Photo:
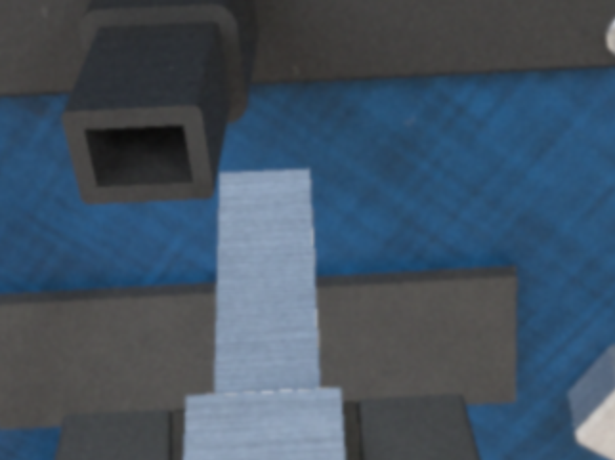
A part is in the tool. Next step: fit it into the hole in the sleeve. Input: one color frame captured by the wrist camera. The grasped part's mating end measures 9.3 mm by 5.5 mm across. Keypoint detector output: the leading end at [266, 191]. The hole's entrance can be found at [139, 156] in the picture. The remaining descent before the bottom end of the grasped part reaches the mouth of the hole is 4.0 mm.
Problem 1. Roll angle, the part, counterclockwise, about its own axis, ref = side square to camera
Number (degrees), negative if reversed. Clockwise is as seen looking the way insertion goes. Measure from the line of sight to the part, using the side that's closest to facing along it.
4

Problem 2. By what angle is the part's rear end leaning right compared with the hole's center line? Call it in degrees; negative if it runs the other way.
6

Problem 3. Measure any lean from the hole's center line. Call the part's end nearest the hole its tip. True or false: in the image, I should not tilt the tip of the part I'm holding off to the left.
True

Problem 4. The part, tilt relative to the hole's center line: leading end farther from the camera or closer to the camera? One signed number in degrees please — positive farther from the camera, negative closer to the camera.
-8

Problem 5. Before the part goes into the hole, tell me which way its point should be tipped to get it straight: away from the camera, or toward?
Away

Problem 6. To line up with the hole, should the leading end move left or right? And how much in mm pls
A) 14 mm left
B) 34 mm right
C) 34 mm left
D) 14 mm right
A

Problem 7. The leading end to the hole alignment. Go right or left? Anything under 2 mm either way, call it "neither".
left
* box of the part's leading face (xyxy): [220, 168, 311, 213]
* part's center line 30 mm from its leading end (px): [269, 398]
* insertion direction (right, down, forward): [-0.02, -0.67, 0.74]
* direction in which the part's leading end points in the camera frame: [-0.08, -0.78, 0.62]
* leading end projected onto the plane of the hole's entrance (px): [269, 173]
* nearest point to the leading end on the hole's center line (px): [134, 174]
